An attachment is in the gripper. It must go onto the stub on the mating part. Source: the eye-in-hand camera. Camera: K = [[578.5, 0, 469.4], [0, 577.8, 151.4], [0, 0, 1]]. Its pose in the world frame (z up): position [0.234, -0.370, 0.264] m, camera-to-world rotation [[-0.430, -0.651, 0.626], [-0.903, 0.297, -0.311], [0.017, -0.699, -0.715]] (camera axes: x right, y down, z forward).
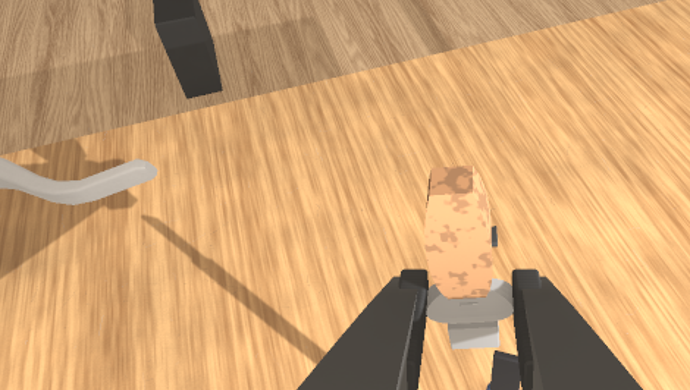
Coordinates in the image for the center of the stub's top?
(509, 356)

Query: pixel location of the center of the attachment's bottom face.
(475, 338)

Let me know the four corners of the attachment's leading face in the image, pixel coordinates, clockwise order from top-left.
(452, 329), (499, 326), (499, 347), (451, 350)

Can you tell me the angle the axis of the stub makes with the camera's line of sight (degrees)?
25 deg

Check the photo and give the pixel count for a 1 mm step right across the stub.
3.8

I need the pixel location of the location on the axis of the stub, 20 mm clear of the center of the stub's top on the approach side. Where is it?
(514, 318)

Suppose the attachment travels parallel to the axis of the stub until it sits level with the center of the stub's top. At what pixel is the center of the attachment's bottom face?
(475, 344)

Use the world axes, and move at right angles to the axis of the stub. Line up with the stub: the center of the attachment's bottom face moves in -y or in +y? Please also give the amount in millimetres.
-y, 6.7 mm

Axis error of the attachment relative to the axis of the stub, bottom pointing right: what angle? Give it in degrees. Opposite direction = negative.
7

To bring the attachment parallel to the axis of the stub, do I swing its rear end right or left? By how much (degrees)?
right, 7 deg

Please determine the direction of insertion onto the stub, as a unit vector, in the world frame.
[0.00, 0.00, -1.00]

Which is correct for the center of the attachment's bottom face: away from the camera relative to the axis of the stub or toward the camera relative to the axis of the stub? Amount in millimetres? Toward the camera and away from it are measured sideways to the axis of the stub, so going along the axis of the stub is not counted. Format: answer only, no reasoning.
away, 2.0 mm

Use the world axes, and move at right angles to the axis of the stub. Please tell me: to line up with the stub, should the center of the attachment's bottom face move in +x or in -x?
-x

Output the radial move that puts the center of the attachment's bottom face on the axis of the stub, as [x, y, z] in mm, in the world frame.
[-6.6, -6.7, 0.0]

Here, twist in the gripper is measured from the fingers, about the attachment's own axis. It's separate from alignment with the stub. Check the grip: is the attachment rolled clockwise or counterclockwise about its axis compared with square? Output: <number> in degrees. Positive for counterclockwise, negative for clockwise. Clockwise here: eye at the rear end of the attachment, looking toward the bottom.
0

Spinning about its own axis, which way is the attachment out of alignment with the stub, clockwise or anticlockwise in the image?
It's out anticlockwise.

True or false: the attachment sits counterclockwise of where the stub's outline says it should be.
True.

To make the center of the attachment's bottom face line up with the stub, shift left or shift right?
right

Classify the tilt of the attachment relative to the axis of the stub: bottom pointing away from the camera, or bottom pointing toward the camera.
toward

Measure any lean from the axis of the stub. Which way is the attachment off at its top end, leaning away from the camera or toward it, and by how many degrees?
Away from the camera, 7°

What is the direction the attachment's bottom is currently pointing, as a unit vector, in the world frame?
[-0.16, -0.05, -0.99]

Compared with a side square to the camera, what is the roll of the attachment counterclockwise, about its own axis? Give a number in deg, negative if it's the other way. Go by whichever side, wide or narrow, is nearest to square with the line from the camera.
-7
